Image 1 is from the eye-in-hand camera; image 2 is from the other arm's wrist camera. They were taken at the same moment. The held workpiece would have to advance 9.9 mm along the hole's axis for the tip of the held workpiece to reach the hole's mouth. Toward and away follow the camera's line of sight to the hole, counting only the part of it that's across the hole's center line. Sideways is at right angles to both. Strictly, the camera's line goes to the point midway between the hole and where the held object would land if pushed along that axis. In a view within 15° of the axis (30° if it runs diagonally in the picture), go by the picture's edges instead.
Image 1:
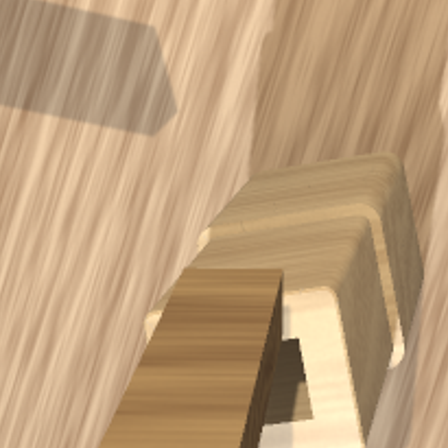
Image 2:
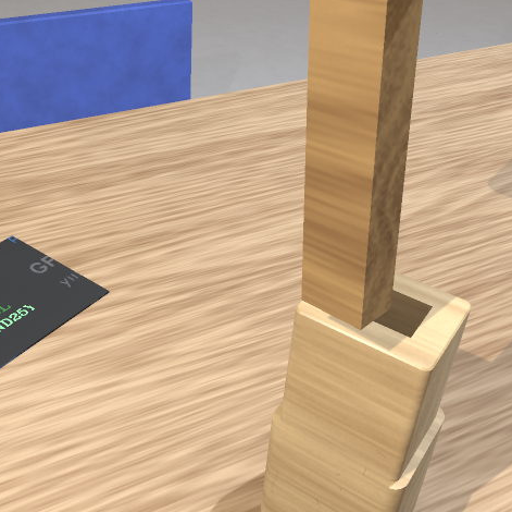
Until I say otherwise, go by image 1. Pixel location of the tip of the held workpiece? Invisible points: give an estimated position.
[233, 300]
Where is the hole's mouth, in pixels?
[251, 385]
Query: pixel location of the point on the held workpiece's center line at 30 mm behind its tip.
[198, 404]
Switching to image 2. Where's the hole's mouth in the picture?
[384, 305]
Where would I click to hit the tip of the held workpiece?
[345, 305]
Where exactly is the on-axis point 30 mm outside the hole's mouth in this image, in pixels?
[412, 186]
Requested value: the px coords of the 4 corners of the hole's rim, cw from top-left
[361, 276], [432, 306], [410, 338], [336, 304]
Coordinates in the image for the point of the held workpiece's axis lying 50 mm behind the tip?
[362, 47]
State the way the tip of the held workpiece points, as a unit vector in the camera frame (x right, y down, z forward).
[0.03, 0.86, 0.50]
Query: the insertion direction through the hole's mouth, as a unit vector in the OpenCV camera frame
[-0.04, 0.81, 0.59]
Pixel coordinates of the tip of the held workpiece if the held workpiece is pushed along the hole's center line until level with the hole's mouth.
[338, 342]
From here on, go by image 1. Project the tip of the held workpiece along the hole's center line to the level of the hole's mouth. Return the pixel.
[250, 275]
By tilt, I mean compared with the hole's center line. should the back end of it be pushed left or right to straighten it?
left
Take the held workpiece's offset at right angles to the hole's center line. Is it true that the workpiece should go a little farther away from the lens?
Yes
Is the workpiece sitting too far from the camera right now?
No
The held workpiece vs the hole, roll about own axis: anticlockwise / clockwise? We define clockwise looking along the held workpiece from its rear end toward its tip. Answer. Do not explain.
Clockwise
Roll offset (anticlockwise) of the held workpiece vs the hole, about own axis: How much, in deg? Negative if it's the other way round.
-11
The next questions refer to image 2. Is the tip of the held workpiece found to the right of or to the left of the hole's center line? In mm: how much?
Left, 8 mm
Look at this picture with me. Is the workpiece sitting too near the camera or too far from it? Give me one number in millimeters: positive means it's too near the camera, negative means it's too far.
+15 mm
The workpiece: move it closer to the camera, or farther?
Farther
